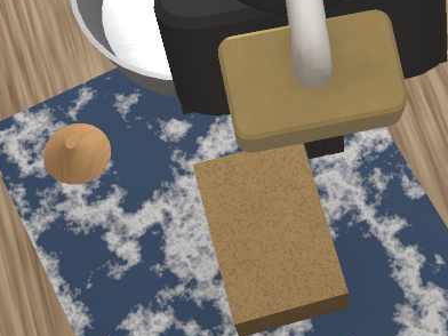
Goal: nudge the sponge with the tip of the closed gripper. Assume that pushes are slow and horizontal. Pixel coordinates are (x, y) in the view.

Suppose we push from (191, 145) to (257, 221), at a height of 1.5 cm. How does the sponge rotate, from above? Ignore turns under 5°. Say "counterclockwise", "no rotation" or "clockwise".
no rotation
